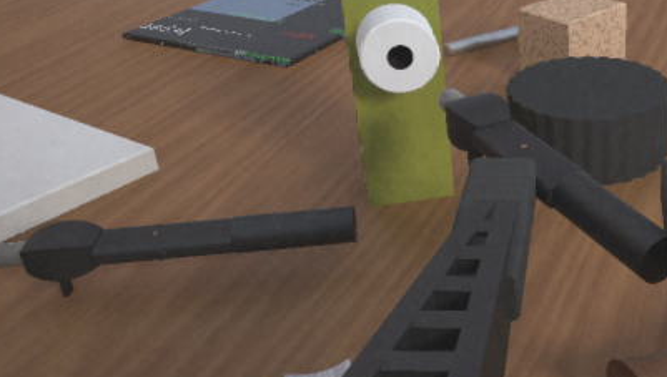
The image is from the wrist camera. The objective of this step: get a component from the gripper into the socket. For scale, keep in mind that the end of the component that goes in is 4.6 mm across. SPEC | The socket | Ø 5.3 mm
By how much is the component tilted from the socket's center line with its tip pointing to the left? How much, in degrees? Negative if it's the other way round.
+17

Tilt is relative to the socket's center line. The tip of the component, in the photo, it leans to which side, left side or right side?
left

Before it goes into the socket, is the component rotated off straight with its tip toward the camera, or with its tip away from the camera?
It's rotated with its tip toward the camera.

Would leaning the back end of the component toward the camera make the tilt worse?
No

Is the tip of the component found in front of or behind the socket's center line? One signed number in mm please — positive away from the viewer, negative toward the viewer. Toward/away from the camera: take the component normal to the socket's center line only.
+5
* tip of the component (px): (443,95)
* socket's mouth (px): (400,57)
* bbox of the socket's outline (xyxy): [386, 44, 413, 69]
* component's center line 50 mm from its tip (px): (593,208)
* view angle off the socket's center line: 21 degrees
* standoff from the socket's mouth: 13 mm
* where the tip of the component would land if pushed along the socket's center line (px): (434,71)
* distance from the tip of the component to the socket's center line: 7 mm
